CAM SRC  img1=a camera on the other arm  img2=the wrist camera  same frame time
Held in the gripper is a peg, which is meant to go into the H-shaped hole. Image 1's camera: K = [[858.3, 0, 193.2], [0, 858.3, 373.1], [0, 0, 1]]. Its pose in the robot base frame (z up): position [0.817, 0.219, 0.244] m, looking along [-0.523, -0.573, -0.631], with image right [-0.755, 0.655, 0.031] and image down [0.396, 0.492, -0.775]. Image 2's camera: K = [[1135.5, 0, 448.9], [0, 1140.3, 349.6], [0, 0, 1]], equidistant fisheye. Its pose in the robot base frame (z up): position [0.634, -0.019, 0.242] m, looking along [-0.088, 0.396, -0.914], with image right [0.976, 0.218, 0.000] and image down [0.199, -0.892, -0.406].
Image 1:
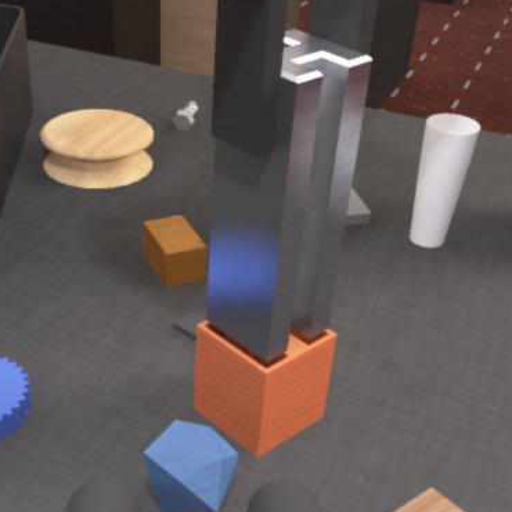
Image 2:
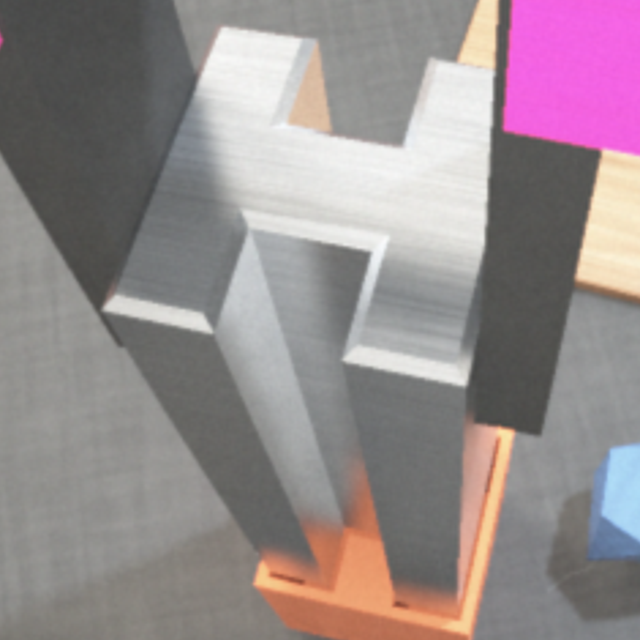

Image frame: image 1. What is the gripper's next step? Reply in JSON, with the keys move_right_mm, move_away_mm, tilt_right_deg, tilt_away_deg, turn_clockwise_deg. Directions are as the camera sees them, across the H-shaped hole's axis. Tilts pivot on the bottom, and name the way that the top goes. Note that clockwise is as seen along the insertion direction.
{"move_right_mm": 0.0, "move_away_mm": -0.1, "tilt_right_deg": 0, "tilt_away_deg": 0, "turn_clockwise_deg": 0}
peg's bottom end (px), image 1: (266, 326)
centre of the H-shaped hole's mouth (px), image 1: (266, 329)
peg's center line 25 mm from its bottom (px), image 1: (272, 272)
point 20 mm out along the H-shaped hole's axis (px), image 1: (271, 287)
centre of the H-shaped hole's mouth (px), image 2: (386, 506)
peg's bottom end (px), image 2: (385, 504)
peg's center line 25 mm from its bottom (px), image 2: (377, 460)
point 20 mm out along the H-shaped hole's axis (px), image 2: (380, 472)
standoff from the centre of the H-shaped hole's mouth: 1.5 mm
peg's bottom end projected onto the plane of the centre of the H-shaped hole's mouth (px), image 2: (385, 506)
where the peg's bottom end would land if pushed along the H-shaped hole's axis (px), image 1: (266, 329)
